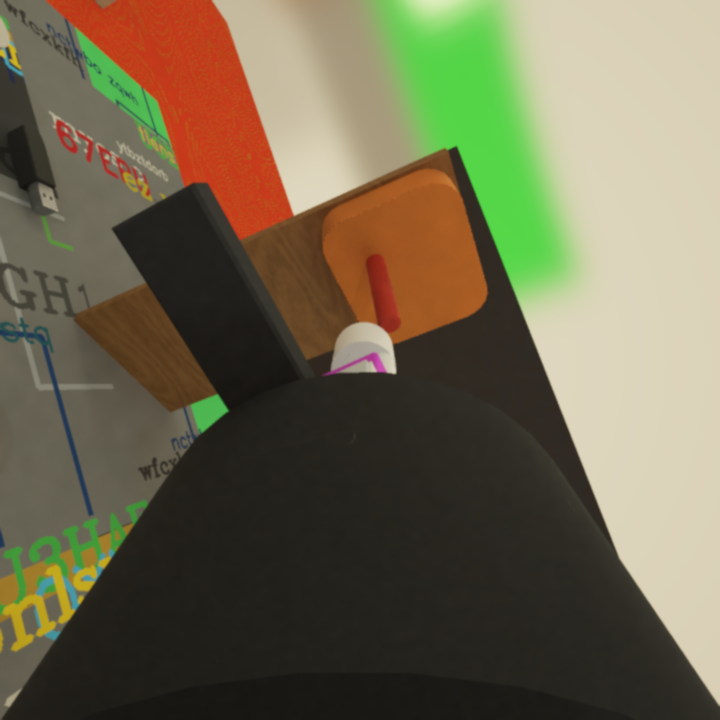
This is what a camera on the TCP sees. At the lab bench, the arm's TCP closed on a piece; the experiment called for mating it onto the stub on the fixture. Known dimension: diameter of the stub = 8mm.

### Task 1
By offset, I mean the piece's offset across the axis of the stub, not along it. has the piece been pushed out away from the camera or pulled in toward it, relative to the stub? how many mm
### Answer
pushed out away from the camera, 5.5 mm
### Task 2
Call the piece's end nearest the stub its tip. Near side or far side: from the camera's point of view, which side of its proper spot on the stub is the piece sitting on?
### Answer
Far side
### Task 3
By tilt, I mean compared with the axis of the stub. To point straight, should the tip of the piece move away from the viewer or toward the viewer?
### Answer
toward
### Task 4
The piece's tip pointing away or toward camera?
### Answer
away
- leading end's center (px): (363, 349)
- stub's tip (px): (389, 325)
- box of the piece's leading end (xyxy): [335, 322, 392, 376]
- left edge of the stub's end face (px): (380, 327)
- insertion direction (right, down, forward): [-0.09, -0.66, 0.75]
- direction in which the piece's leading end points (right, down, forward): [0.01, -0.35, 0.94]
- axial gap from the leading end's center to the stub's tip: 3.7 mm
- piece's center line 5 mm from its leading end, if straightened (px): (365, 359)
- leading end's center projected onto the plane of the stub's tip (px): (362, 343)
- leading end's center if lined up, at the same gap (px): (391, 332)
